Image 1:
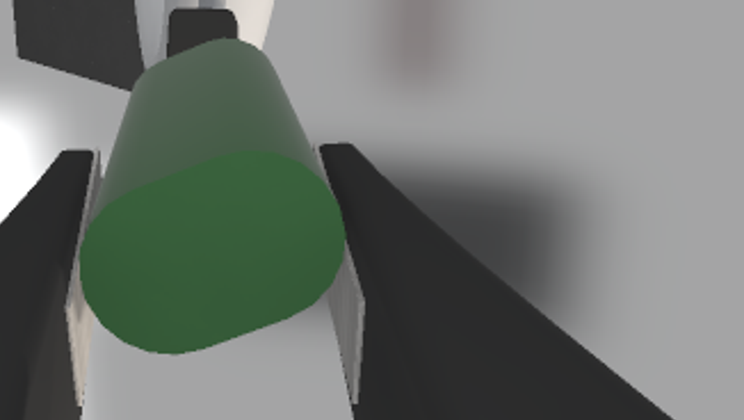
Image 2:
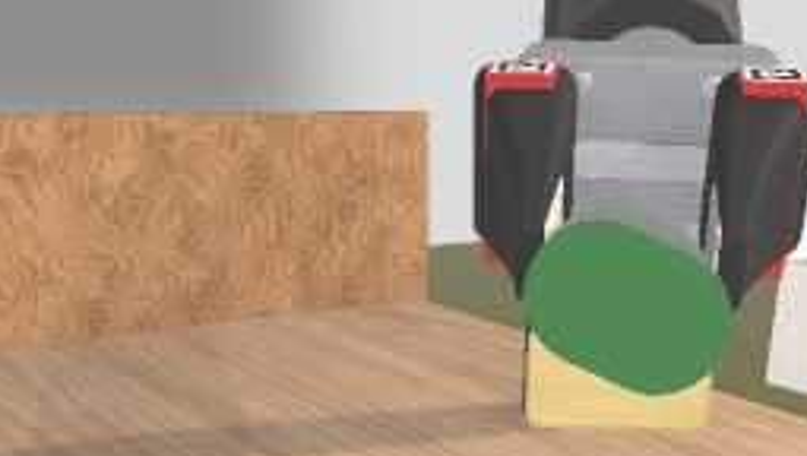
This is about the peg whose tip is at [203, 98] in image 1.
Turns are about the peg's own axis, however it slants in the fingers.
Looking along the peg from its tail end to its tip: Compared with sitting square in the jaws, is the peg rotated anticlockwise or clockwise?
Anticlockwise
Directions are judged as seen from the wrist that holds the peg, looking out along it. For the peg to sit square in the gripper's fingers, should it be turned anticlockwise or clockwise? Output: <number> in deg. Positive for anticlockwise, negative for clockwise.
-21
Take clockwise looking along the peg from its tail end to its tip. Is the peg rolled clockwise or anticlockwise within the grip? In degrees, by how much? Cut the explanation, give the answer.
Anticlockwise, 21°
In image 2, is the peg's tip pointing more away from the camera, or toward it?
Toward
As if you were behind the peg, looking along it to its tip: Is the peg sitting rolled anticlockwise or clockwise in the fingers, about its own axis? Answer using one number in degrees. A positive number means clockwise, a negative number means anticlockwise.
-21
